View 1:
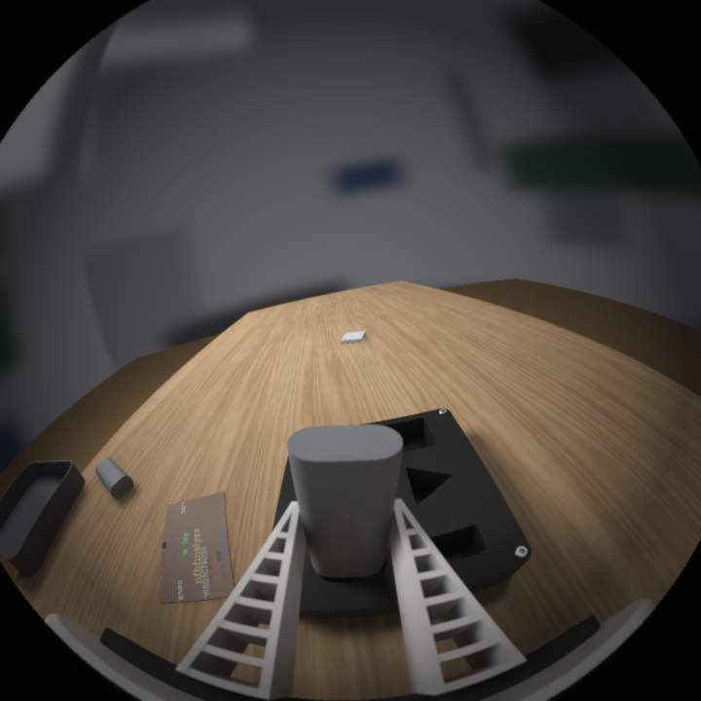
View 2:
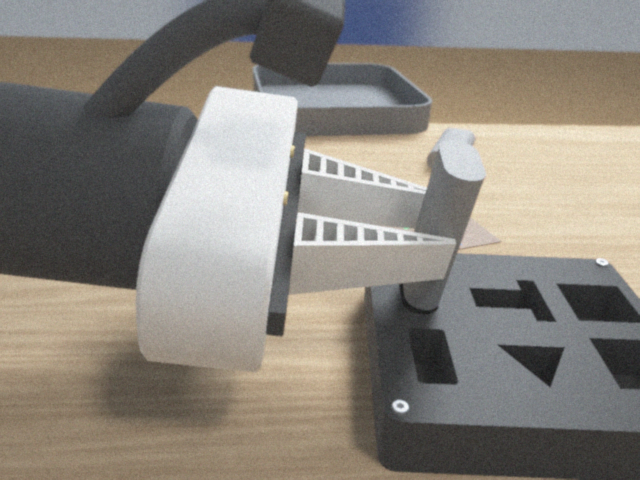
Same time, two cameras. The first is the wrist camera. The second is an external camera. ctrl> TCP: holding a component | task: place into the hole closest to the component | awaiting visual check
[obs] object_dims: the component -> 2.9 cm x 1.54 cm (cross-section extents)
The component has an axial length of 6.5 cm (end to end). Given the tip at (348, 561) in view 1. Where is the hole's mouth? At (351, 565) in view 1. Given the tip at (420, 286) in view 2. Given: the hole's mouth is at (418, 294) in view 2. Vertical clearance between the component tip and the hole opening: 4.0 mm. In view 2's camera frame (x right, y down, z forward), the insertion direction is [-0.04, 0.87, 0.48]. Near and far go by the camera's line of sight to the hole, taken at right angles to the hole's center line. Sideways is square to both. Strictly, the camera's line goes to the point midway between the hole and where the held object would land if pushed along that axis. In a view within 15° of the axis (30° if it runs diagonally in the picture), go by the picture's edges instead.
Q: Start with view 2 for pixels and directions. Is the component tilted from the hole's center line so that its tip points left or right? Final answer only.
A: Left

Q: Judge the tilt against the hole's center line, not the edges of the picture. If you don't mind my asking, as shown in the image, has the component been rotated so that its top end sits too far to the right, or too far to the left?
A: Its top end sits 7° too far to the right.

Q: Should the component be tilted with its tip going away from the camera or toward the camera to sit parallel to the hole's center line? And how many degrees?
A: 8 degrees toward

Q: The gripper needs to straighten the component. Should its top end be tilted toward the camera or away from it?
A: away

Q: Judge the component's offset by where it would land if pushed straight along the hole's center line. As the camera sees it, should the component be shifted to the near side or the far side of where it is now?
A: the near side
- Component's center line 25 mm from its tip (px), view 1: (347, 531)
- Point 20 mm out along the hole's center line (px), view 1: (342, 548)
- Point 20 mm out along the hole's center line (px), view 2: (423, 256)
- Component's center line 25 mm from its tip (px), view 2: (434, 242)
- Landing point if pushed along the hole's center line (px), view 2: (419, 293)
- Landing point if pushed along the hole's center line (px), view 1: (349, 564)

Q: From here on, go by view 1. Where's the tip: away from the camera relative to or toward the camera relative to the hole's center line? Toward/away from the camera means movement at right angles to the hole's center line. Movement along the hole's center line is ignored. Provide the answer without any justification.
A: Away
